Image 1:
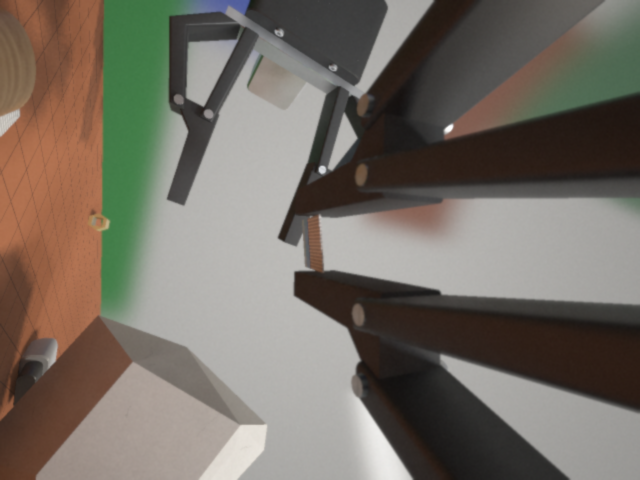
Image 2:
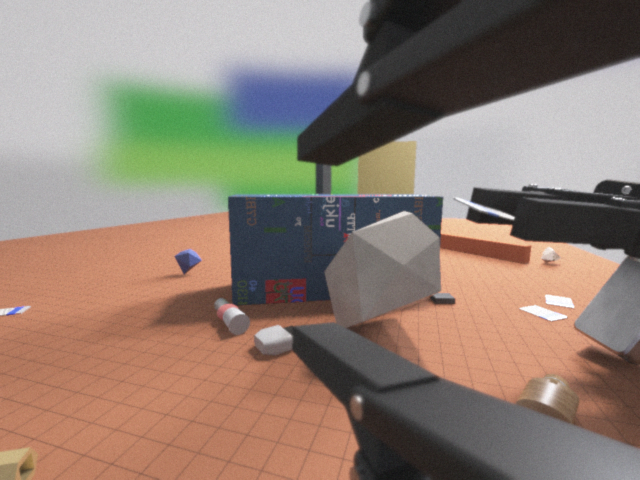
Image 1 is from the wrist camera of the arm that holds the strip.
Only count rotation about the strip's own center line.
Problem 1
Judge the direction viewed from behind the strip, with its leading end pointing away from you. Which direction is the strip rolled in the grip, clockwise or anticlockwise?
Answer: Anticlockwise
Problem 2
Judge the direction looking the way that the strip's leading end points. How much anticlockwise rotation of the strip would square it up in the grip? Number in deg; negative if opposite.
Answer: -5
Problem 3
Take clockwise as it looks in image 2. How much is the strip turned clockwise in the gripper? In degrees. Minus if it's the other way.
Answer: +5
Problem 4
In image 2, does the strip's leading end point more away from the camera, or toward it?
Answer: Toward
